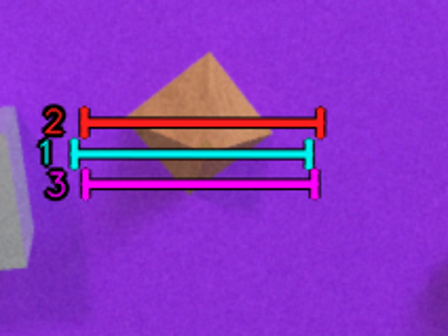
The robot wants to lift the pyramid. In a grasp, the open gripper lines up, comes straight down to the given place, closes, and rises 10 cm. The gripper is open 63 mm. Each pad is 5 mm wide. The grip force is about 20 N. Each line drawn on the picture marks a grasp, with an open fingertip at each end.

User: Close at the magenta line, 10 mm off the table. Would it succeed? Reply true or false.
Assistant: false
